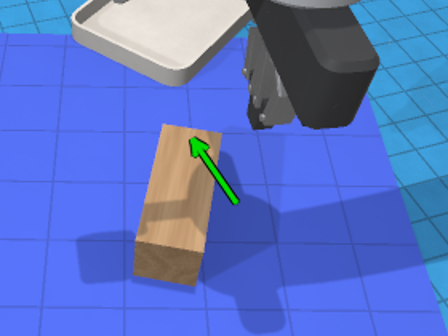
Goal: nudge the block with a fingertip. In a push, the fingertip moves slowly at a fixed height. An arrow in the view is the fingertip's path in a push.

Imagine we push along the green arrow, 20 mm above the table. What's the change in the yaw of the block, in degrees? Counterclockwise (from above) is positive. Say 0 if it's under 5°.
20
